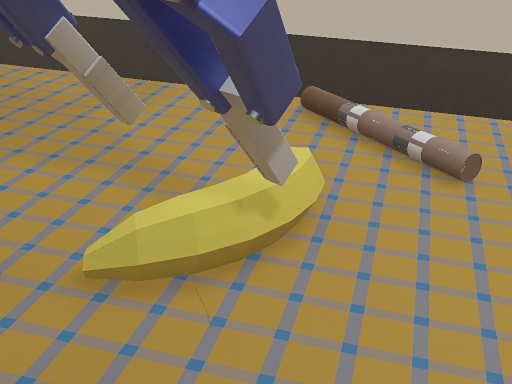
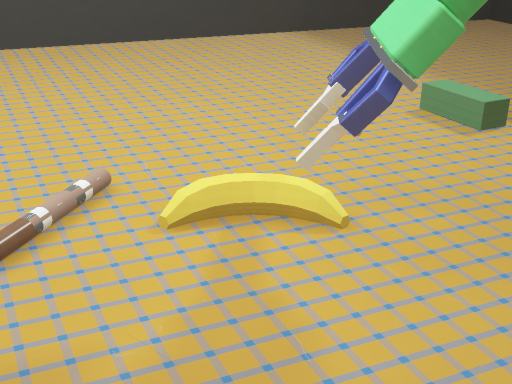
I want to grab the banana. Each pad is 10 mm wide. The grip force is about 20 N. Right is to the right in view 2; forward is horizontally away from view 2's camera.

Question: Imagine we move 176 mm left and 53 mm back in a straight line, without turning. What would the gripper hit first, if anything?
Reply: Nothing
